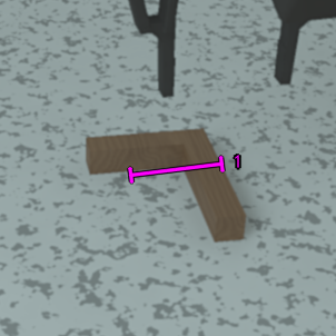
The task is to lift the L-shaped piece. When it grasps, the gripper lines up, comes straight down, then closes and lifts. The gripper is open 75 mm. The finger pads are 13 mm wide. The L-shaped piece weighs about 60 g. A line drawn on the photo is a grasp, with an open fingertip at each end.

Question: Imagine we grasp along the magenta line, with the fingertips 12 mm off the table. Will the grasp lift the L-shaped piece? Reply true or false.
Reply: true
